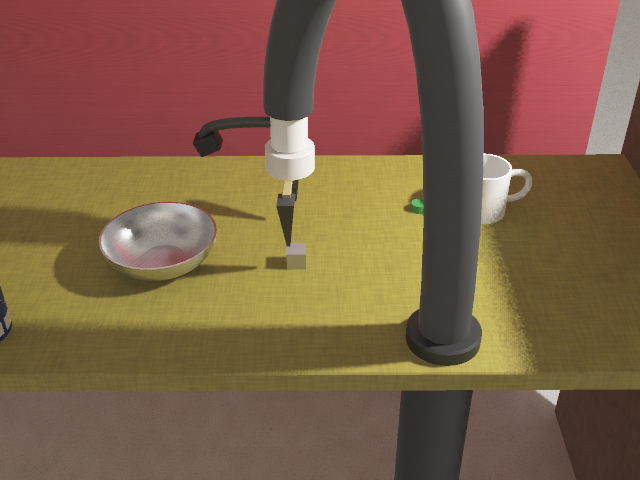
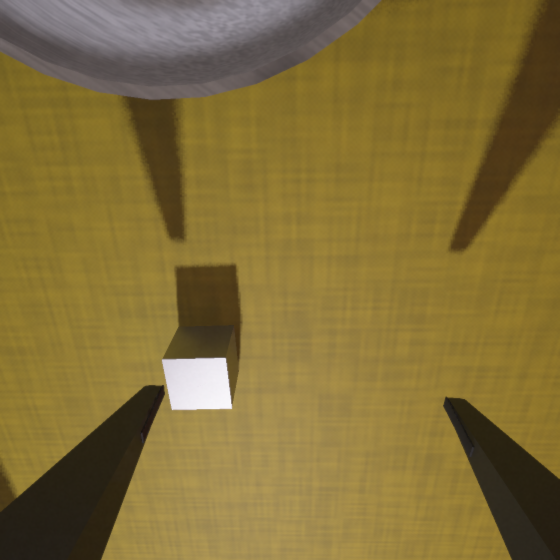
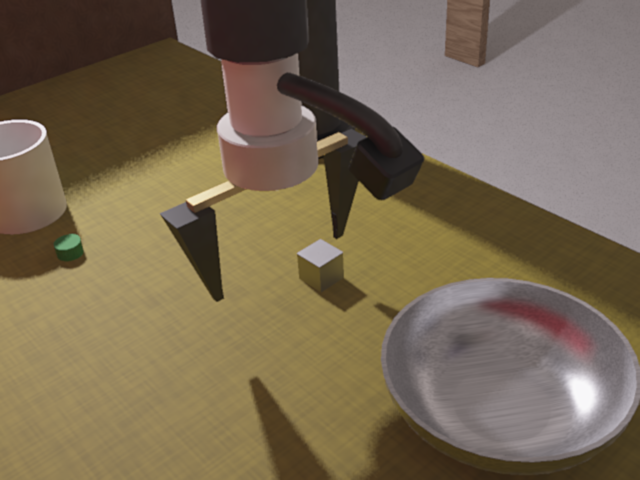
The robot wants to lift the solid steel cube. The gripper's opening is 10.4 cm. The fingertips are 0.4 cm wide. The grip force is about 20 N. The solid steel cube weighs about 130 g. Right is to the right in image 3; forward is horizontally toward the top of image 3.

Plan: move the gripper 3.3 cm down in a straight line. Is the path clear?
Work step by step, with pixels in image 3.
Path of the gripper's tip: [281, 266] to [284, 300]
Height above the table: 4.0 cm to 0.6 cm
After 1.4 cm, a finger hits the solid steel cube at [337, 253].
Answer: No.
